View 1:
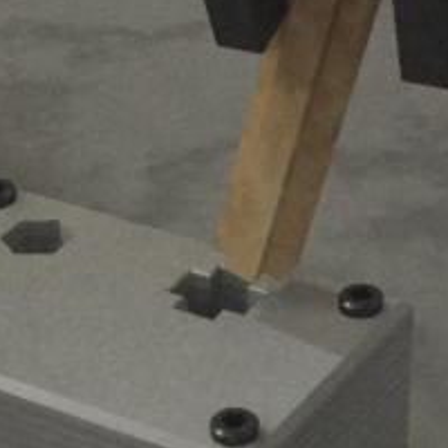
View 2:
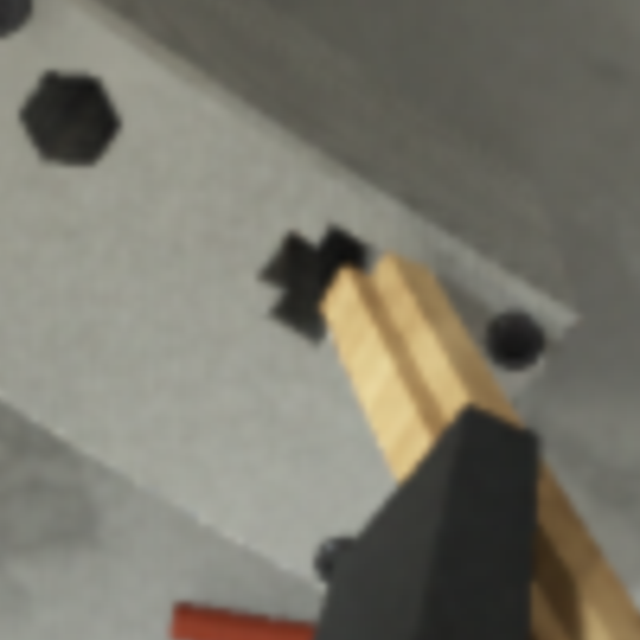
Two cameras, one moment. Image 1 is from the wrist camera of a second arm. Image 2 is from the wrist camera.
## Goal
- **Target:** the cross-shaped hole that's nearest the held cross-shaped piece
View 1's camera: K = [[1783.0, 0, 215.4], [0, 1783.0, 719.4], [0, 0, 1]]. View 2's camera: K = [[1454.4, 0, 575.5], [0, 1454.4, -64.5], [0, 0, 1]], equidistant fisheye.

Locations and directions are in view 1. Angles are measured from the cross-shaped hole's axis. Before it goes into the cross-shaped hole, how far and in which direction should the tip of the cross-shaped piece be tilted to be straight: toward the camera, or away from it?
8° toward the camera
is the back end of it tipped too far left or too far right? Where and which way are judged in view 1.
right
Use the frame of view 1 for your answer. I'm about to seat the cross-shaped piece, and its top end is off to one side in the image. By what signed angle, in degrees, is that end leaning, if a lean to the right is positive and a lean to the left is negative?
14°
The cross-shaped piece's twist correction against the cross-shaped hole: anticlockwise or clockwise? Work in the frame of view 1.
The twist correction is clockwise.
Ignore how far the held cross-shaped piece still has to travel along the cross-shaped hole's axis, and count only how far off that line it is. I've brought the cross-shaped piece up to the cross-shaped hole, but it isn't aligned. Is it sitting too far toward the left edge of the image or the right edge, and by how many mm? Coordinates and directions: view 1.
The right edge, 6 mm
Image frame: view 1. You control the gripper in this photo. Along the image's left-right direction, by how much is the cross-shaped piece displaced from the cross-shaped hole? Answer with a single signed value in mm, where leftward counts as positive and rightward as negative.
-6 mm
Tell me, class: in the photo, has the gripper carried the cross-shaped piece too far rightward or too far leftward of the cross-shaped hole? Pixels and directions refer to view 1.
It has carried it too far rightward.
